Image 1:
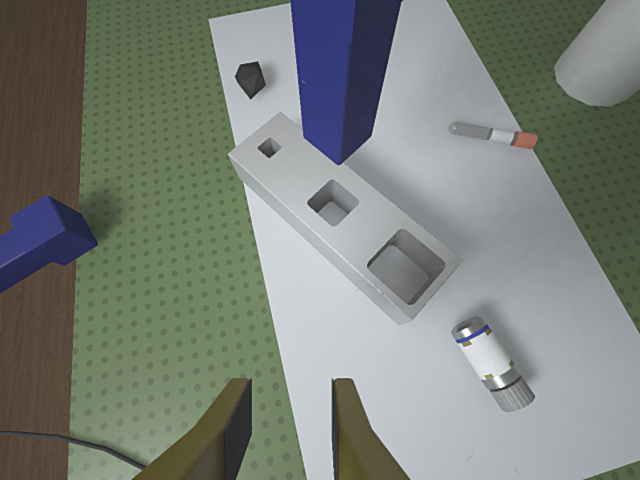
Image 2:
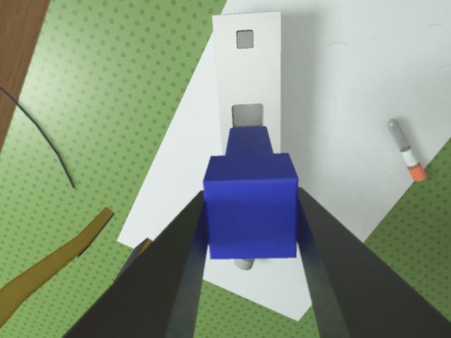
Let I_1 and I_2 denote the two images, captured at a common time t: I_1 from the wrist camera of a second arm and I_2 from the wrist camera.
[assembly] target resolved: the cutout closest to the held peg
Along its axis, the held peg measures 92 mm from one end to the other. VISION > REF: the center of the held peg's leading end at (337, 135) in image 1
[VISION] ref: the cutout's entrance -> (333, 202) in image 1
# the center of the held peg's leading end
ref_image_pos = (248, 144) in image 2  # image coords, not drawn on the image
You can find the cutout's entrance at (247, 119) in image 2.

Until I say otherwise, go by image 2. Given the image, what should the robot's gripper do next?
It's lined up and straight, so slide it straight in.
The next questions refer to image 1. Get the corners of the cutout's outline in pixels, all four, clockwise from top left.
(305, 202), (332, 177), (361, 201), (334, 228)
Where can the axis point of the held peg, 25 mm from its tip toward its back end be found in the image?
(340, 93)
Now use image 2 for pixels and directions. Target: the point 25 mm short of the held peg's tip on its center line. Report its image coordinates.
(249, 158)
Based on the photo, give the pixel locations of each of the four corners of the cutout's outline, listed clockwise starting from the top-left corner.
(231, 104), (263, 103), (264, 134), (233, 135)
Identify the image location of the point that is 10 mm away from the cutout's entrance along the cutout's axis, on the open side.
(248, 122)
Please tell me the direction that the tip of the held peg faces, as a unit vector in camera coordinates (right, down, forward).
[0.05, -0.37, 0.93]
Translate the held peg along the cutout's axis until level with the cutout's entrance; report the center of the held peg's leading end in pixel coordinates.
(247, 119)
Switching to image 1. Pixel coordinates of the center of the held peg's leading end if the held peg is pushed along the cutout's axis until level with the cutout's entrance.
(333, 202)
